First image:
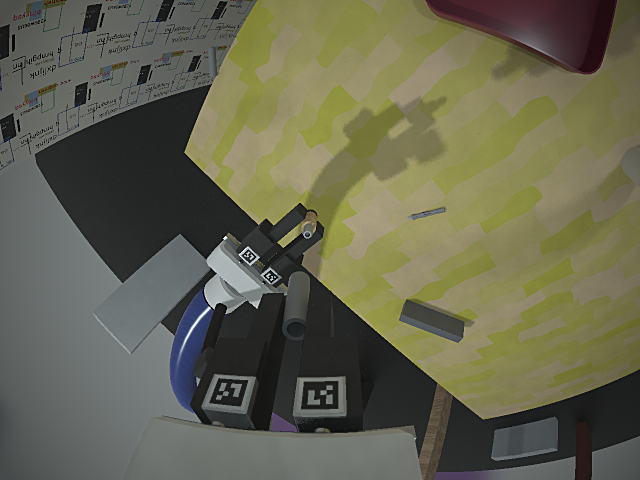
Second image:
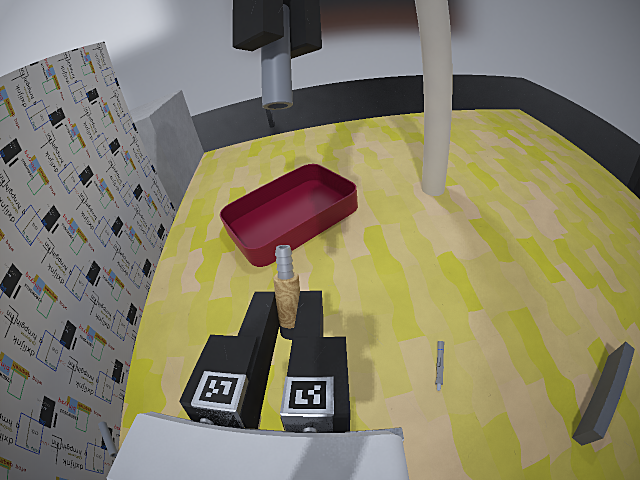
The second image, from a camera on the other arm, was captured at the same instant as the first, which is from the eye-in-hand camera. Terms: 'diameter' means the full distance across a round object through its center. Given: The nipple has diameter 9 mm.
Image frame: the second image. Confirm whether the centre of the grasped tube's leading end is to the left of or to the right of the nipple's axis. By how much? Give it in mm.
right, 1.8 mm
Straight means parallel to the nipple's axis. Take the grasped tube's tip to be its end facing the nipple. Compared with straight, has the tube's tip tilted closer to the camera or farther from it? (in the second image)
Closer to the camera.
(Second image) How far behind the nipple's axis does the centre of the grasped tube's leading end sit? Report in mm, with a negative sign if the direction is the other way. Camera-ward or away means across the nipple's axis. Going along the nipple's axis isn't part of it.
-4.5
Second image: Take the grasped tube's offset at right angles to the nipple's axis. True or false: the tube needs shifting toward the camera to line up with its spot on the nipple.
False
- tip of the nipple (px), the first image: [307, 234]
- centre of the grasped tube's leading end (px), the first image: [299, 280]
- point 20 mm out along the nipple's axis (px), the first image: [306, 244]
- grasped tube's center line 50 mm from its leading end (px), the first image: [296, 325]
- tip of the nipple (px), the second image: [283, 246]
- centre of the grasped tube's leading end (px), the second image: [277, 106]
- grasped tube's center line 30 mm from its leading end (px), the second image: [275, 48]
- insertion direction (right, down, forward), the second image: [0.04, 0.95, 0.31]
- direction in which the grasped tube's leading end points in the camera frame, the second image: [0.06, 0.97, 0.22]
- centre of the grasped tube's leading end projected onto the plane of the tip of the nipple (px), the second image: [286, 249]
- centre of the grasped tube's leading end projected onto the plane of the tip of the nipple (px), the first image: [306, 239]
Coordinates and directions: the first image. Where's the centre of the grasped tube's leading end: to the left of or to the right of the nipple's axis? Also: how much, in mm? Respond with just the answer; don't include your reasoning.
left, 0.5 mm
